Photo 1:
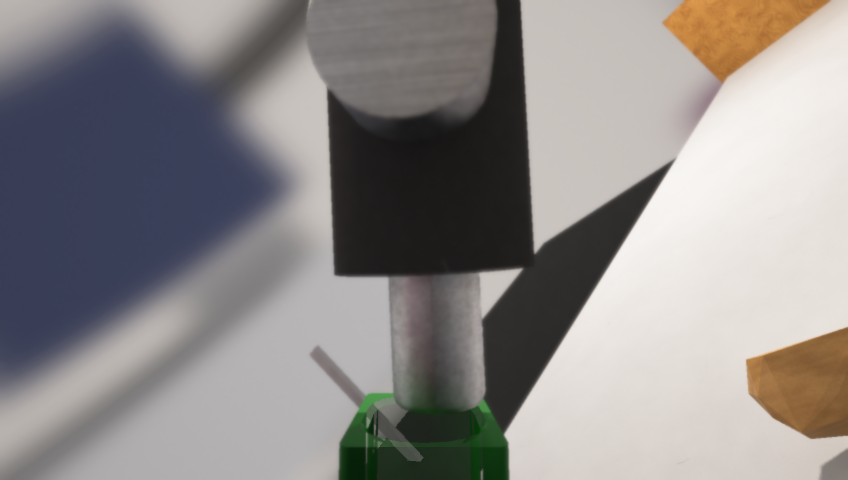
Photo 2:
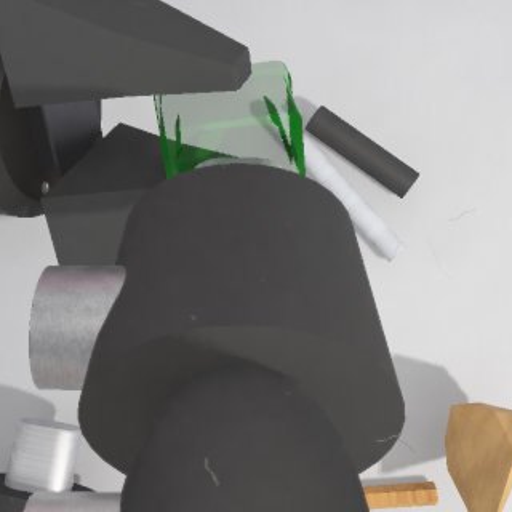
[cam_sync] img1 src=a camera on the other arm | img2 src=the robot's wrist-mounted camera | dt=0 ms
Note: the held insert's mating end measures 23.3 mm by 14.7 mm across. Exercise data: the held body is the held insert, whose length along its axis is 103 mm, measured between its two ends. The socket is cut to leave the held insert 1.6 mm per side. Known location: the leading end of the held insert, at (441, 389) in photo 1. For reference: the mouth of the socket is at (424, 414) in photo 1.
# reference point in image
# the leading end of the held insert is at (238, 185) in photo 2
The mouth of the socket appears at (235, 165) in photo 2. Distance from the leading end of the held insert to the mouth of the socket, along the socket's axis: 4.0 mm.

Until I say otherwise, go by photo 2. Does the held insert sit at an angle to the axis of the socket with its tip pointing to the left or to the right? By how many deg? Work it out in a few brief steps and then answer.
Tip at (238, 185)
50 mm back along its center line: (240, 341)
If it were straight, that would be at (271, 349)
The difference has a component of 28.7 px to the left
At about 6.32 px/mm, that's 28.7 / 6.32 = 4.5 mm
Its rear end leans asin(4.5 / 50) = 5° that way, so its tip points to the right
Answer: Right, 5°

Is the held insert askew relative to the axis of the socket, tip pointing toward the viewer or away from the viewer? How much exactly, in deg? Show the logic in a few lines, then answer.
Tip at (238, 185)
50 mm back along its center line: (240, 341)
If it were straight, that would be at (271, 349)
The difference has a component of 12.4 px toward the viewer
At about 4.71 px/mm, that's 12.4 / 4.71 = 2.6 mm
Its rear end leans asin(2.6 / 50) = 3° that way, so its tip points away from the viewer
Answer: Away, 3°

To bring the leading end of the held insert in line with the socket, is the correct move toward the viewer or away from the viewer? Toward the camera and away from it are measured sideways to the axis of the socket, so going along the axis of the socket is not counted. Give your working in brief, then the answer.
Photo 2: tip at (238, 185), socket at (235, 165)
Photo 1: tip at (441, 389), socket at (424, 414)
Let g be the gap along the axis, d the offset away from photo 2's camera, and s the offset to the right in photo 2
s ≈ -0.3 mm
In photo 2 it looks 4.5 mm out along the axis: 0.5 g + 0.86 d = 4.5
In photo 1 it looks 3.8 mm out along the axis: 0.97 g + 0.02 d + 0.25 s = 3.8
Solving: g = 3.9 mm, d = 2.9 mm
Answer: Toward

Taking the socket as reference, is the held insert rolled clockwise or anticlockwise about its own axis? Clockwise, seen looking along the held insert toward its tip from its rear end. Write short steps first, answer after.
Across its tip, its midline runs from (189, 185) to (287, 185)
Matched to the socket, that would run from (189, 190) to (287, 181)
So it's rolled about 6° clockwise
Answer: Clockwise
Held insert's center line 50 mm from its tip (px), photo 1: (427, 98)
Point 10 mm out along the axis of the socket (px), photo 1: (424, 353)
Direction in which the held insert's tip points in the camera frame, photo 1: [0.05, 1.00, -0.03]
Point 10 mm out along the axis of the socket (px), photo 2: (240, 188)
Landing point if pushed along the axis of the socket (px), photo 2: (236, 176)
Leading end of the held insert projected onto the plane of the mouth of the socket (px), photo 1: (441, 414)
